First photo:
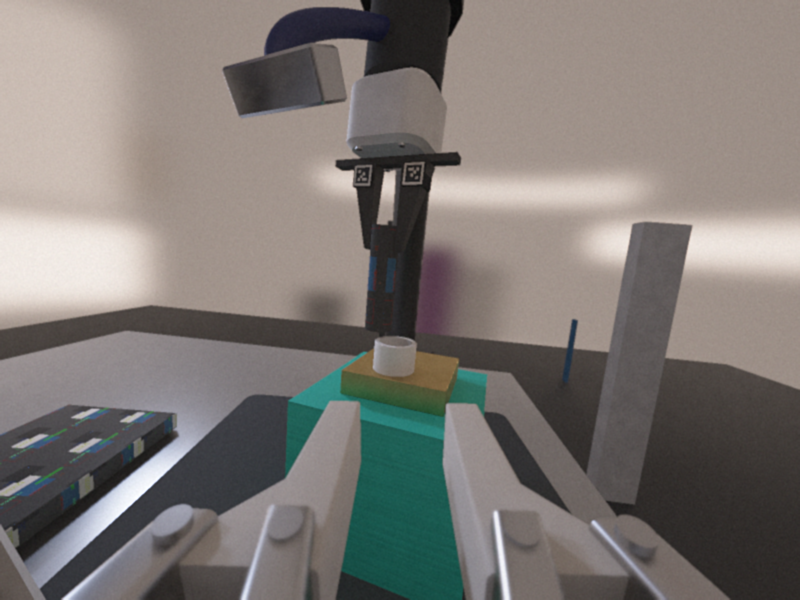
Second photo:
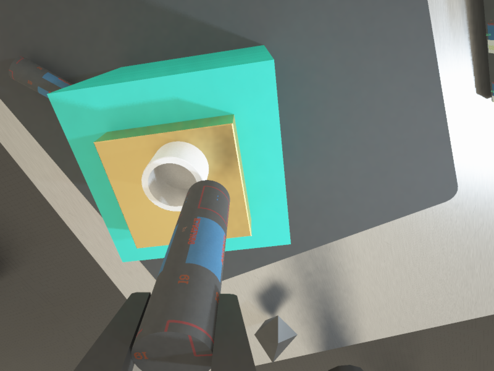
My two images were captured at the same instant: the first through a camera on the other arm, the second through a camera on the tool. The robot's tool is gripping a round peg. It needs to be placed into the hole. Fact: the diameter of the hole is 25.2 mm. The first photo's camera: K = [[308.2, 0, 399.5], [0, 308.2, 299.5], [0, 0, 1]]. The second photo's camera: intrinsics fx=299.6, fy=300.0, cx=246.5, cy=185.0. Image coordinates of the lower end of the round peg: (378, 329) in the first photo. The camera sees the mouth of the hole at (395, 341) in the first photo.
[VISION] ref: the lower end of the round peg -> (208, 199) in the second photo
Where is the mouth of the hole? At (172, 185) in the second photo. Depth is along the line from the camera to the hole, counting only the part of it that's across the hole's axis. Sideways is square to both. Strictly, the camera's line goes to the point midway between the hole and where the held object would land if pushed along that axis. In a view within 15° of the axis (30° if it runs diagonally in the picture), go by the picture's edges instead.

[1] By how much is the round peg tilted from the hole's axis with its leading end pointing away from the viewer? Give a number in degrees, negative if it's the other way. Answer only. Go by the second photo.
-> 0

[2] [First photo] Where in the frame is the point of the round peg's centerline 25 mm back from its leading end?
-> (380, 298)

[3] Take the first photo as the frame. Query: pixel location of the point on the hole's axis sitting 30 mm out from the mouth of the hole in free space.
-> (399, 302)

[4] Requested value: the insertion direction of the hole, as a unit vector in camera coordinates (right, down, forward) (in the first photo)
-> [-0.08, 0.99, 0.14]

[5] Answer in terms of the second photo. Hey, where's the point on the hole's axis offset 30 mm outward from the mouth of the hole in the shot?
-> (157, 219)

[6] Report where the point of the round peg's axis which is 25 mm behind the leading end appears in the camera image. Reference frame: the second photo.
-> (201, 229)

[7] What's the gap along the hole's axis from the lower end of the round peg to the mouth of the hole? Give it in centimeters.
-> 0.58 cm

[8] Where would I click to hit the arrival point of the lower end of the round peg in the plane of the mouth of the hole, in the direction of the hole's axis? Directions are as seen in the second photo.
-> (209, 193)

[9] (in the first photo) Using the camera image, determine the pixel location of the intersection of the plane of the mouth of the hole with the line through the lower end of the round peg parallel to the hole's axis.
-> (377, 336)
